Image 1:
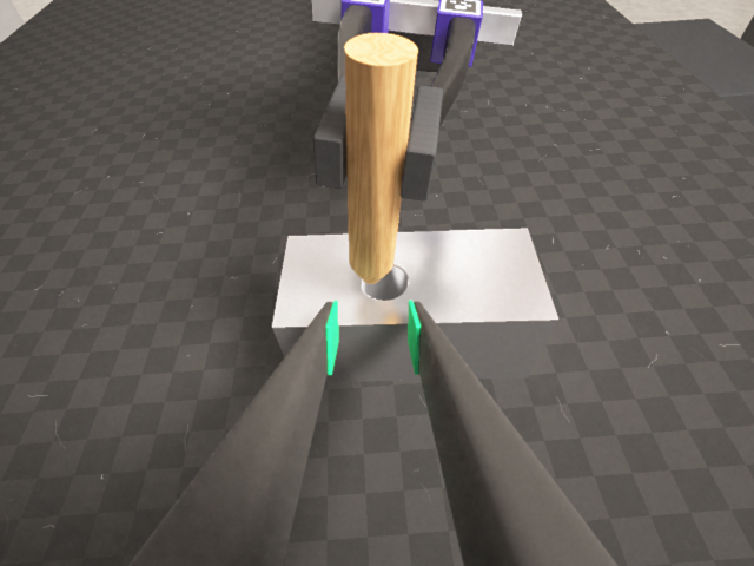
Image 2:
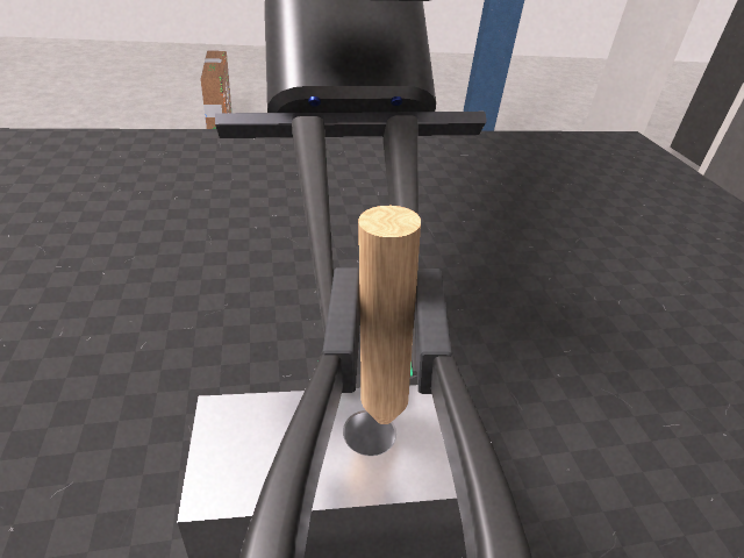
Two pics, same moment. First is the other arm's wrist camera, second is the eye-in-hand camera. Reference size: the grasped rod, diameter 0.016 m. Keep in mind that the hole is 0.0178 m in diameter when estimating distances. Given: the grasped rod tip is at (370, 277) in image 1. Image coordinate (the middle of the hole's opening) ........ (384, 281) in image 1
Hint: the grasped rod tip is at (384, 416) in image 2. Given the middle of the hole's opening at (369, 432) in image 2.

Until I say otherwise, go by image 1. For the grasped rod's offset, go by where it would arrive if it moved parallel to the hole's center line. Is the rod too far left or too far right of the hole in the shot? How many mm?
Left, 5.1 mm
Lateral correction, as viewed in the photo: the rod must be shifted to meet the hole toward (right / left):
Right
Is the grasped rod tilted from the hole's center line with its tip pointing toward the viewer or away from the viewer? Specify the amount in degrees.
1° away
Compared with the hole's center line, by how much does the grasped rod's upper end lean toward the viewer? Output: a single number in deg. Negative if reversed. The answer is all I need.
1
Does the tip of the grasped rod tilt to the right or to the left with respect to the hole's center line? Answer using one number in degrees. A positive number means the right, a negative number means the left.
-4
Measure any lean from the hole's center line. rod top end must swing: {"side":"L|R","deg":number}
{"side":"L","deg":4}
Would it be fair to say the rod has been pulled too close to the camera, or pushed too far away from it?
pulled
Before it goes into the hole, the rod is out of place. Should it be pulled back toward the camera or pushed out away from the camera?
Pushed out
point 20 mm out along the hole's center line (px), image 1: (383, 243)
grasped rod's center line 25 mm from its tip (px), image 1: (373, 227)
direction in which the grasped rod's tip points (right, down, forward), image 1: [-0.03, 0.61, 0.79]
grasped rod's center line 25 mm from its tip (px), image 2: (385, 366)
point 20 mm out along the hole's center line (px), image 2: (374, 395)
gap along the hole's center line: 0.51 cm
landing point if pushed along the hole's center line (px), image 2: (382, 425)
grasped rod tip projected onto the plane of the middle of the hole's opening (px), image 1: (371, 286)
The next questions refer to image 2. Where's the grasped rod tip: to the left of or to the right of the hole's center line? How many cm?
0.43 cm right
